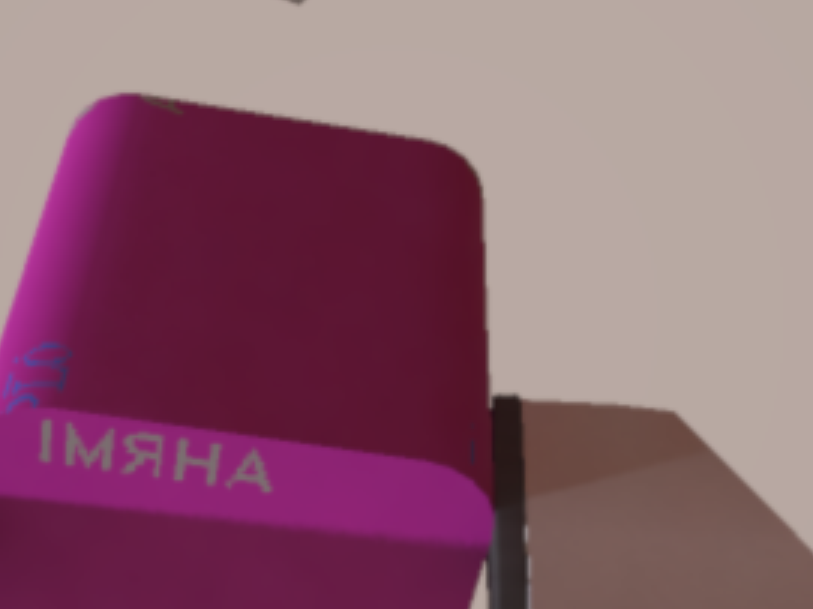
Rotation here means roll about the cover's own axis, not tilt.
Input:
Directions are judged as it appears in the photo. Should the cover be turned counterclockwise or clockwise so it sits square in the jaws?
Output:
counterclockwise

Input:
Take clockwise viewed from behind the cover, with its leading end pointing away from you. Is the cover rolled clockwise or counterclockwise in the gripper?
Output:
clockwise
